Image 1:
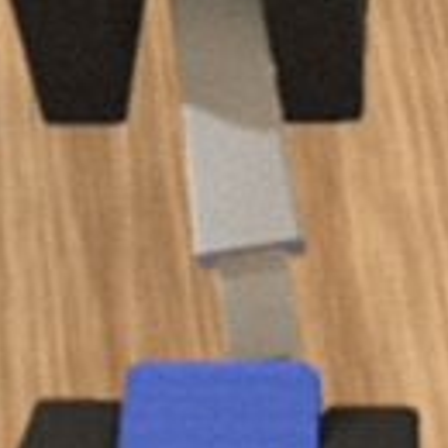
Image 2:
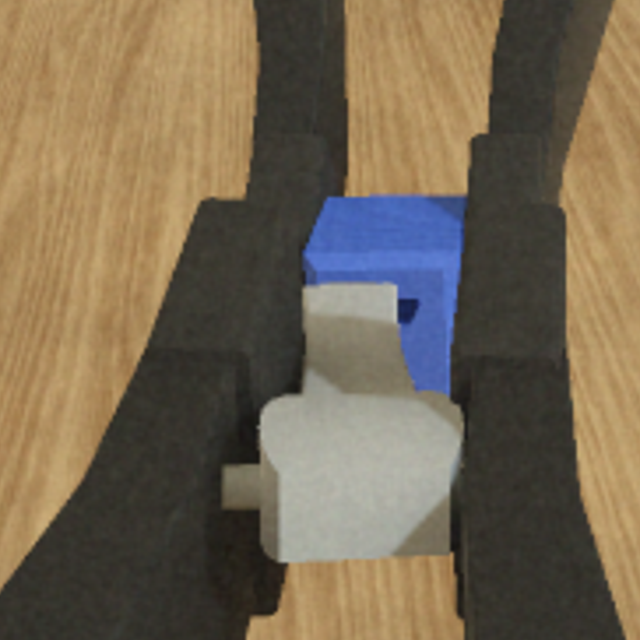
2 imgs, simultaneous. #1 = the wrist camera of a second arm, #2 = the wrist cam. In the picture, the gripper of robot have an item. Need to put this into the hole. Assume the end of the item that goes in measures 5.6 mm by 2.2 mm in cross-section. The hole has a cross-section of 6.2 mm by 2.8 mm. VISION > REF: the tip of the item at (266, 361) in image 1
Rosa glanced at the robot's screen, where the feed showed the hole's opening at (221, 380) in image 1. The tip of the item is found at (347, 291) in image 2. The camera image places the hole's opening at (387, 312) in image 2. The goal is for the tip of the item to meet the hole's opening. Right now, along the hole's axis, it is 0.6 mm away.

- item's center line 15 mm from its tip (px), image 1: (241, 177)
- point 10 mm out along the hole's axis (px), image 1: (228, 264)
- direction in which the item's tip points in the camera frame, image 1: [0.15, 0.94, -0.30]
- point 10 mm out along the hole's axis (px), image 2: (374, 360)
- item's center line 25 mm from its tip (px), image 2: (353, 364)
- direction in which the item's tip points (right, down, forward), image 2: [-0.12, -0.04, 0.99]
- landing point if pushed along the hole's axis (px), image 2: (348, 288)
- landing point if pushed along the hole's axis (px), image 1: (265, 369)
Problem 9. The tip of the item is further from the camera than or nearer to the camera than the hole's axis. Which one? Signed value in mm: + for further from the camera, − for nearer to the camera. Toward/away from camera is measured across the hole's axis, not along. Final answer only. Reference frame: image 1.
-2.8
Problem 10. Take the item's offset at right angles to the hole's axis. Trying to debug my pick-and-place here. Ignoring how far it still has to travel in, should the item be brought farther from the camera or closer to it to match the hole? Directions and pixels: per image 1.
Farther
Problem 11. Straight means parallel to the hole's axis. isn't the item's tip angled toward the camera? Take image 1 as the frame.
no
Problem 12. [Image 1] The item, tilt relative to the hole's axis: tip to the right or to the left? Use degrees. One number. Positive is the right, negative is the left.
10
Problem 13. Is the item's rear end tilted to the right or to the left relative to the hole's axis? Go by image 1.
left
